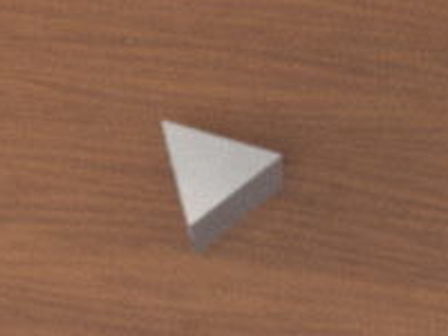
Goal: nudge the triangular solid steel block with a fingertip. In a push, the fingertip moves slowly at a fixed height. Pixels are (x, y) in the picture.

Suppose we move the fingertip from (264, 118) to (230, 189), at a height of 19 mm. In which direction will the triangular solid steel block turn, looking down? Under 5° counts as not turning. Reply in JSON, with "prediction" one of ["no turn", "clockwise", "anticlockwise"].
{"prediction": "clockwise"}
